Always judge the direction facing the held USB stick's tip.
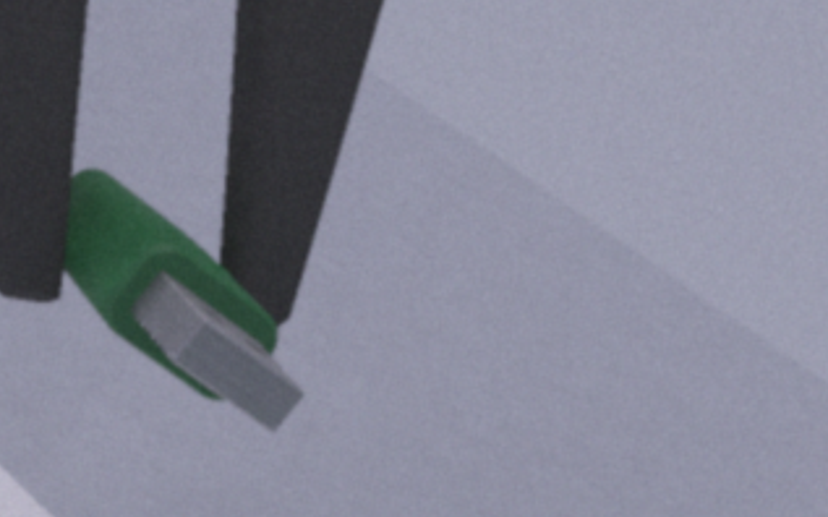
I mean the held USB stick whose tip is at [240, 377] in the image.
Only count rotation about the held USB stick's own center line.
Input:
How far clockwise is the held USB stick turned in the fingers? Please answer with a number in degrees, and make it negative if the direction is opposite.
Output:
25.9
